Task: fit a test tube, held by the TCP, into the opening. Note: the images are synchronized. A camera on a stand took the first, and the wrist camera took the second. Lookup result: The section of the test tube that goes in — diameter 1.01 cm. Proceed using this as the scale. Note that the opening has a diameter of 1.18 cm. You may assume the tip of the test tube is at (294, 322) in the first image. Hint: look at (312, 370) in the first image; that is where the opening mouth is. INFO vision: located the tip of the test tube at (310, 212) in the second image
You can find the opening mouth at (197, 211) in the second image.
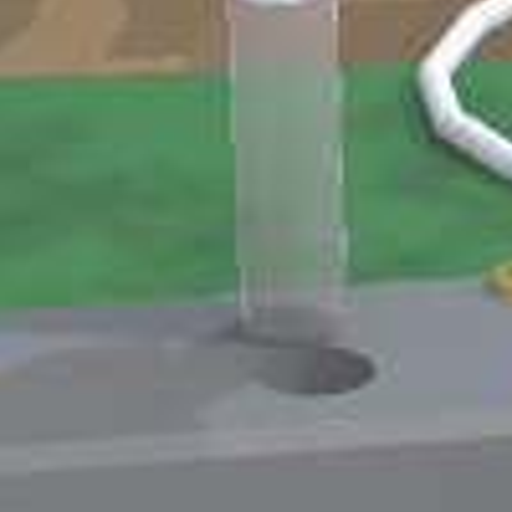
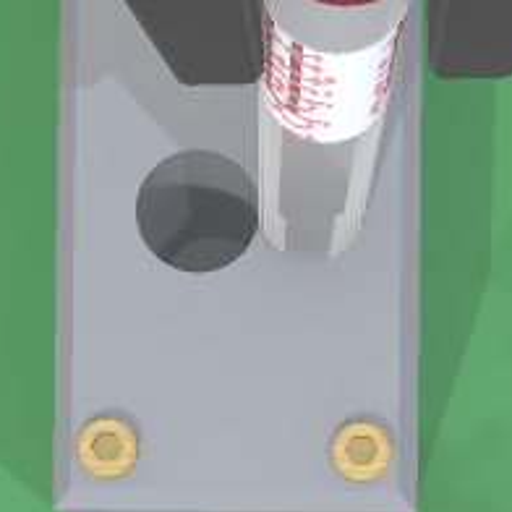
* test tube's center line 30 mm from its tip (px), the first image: (283, 21)
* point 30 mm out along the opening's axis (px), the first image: (309, 69)
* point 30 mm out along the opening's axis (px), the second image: (172, 99)
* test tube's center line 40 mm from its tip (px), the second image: (329, 42)
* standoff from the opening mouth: 0.3 mm
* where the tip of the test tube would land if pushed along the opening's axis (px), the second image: (310, 213)
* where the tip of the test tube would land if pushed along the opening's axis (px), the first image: (294, 326)

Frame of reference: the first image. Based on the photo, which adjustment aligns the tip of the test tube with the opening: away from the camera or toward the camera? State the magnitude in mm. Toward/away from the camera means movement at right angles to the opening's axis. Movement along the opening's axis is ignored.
toward, 10.6 mm

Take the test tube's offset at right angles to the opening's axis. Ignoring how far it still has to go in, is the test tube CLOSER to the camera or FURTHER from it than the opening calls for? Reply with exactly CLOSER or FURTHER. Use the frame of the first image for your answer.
FURTHER

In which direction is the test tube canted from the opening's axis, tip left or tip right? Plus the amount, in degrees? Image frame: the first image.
right, 1°

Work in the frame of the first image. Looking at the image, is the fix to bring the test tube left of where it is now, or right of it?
The fix is to bring it right.

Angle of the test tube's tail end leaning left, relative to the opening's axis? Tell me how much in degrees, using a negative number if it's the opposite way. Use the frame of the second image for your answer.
-2

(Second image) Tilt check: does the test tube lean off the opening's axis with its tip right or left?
left
